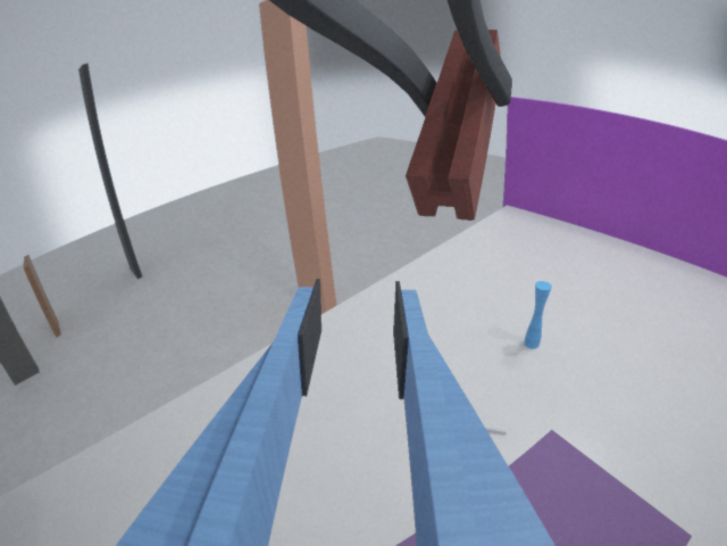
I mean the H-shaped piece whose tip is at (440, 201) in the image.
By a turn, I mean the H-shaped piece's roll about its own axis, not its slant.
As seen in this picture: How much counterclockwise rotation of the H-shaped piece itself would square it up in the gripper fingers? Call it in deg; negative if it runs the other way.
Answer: 20
